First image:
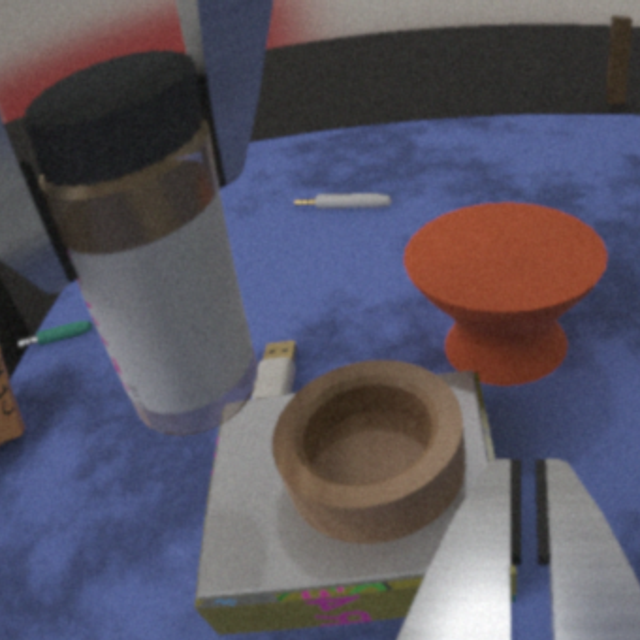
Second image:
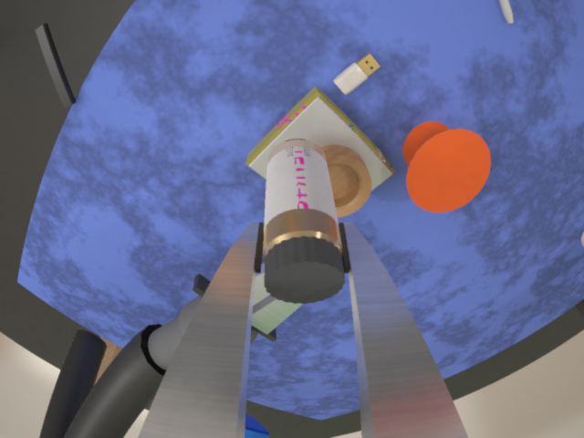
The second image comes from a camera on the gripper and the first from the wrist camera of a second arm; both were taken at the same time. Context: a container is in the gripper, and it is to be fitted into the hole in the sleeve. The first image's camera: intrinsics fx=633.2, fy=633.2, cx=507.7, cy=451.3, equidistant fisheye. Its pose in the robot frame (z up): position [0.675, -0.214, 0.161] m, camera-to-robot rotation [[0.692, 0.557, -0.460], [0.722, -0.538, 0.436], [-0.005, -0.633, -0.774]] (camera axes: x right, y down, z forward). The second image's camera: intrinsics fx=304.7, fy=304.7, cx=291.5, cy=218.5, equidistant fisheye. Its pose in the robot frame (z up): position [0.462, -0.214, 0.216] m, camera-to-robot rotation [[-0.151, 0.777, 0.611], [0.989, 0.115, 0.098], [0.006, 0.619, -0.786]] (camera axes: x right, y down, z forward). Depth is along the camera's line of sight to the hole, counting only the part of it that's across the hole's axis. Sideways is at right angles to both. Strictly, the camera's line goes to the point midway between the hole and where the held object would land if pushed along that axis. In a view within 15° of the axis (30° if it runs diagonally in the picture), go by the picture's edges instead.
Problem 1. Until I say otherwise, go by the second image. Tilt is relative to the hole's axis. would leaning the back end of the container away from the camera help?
no
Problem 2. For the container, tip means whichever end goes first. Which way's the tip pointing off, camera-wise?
Toward the camera.
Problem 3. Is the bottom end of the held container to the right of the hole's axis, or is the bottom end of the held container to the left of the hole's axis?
Left
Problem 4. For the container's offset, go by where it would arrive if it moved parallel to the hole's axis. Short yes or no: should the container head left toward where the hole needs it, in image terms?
No
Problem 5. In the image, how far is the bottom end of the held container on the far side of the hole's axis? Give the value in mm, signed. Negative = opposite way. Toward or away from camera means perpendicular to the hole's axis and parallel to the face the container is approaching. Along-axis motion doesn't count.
-35.7
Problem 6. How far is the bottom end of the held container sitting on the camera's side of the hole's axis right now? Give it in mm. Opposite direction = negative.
35.7
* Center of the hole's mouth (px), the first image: (365,426)
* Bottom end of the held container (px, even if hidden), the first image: (196,386)
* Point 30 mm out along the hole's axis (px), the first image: (343,340)
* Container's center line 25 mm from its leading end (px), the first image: (171,315)
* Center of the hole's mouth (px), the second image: (335,188)
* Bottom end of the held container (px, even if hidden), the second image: (296,161)
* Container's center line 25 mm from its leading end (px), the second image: (298,189)
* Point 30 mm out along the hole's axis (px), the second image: (341,214)
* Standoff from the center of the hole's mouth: 19.4 mm
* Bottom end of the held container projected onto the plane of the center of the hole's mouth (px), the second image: (296,147)
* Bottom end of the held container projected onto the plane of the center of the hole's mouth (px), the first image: (220,436)
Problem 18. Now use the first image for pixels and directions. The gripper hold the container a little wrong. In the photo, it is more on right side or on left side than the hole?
Left side
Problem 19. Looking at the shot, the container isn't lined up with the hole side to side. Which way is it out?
Left
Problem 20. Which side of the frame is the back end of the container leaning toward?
Right
